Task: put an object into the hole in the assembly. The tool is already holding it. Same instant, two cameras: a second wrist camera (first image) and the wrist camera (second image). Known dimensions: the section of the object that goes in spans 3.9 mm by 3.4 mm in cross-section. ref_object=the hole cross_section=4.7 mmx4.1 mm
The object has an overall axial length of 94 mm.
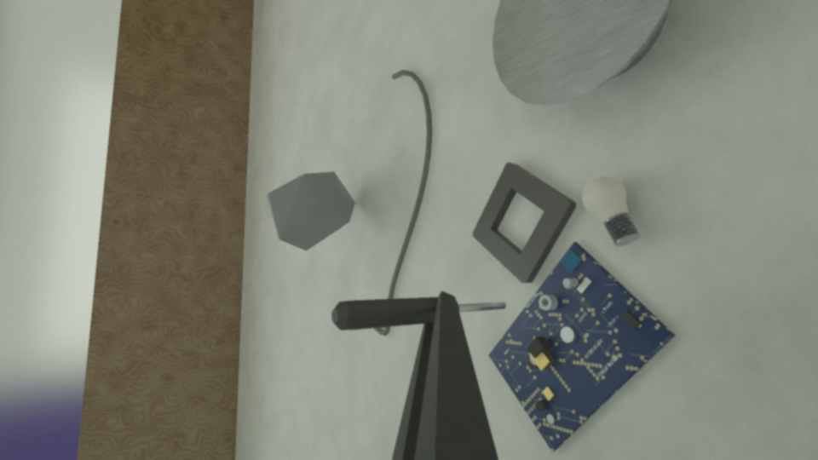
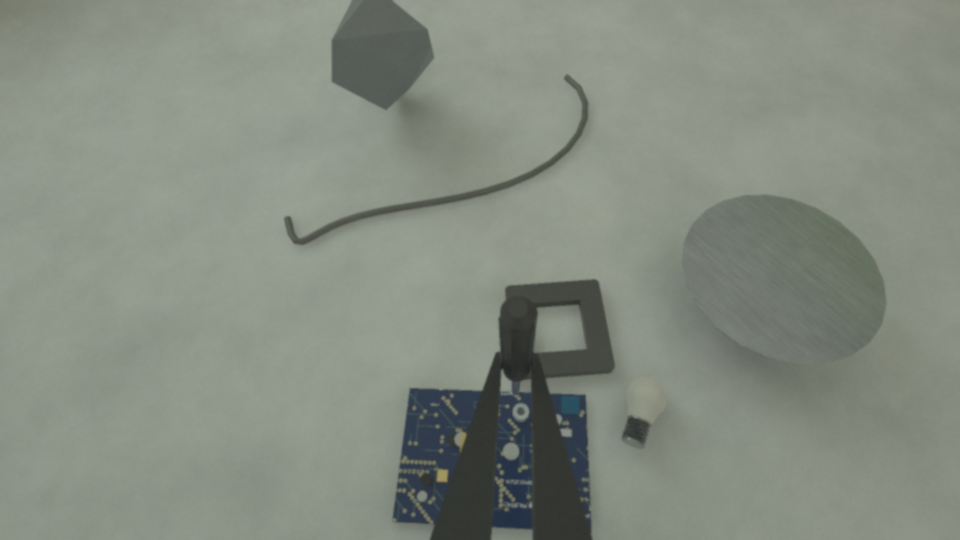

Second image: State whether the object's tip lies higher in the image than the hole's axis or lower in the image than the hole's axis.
Higher
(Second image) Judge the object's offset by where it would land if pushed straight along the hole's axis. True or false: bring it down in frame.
True
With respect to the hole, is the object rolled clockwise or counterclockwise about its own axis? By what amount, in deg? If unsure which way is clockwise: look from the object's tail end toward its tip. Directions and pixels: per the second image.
Can't tell exactly from this view: somewhere between 4° clockwise and 26° counterclockwise. I'd look again from closer, or from another side.
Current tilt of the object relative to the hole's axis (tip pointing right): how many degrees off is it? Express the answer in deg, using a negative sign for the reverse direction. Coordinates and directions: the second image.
0
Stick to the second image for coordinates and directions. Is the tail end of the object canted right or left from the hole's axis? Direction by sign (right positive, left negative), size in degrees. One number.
0
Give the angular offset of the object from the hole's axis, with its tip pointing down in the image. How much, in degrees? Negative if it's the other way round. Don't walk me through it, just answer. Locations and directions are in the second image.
-1
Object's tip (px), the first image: x=503, y=305
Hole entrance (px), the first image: x=545, y=302
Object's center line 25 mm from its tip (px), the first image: x=468, y=307
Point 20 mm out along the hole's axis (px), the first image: x=520, y=303
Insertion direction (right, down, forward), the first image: [0.80, 0.07, 0.59]
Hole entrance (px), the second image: x=520, y=411
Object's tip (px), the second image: x=515, y=391
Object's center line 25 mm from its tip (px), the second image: x=516, y=376
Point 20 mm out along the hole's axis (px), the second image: x=521, y=400
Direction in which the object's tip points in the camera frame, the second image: [0.03, 0.47, 0.88]
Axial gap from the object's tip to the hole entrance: 29 mm
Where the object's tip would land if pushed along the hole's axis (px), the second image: x=515, y=407
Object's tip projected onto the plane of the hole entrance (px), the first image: x=539, y=304
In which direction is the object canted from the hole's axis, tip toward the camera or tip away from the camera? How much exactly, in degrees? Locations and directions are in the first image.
1° away
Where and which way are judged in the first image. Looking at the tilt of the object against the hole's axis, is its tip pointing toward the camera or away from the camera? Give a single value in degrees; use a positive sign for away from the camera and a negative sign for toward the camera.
+1
